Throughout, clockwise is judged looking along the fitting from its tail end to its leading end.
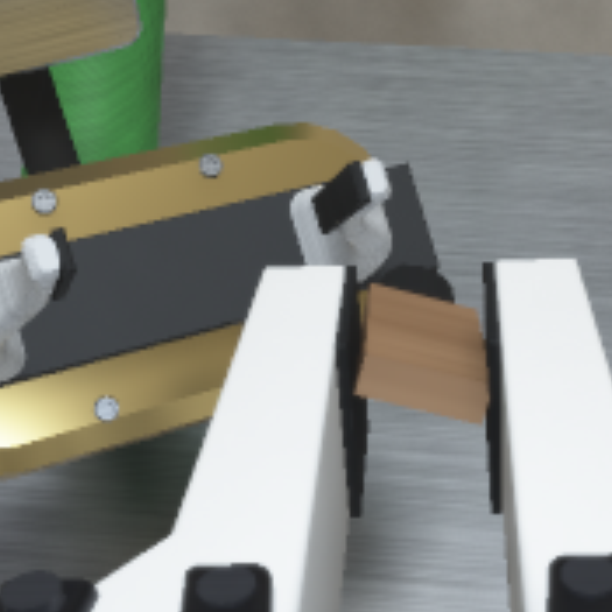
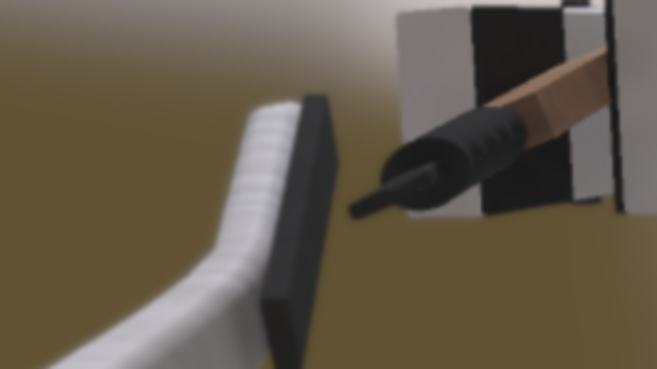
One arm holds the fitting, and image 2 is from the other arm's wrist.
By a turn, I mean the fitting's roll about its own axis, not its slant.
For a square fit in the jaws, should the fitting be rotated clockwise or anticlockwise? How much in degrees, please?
Anticlockwise, 17 deg
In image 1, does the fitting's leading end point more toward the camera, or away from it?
Away
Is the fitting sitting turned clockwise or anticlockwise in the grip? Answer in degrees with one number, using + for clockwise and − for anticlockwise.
+17
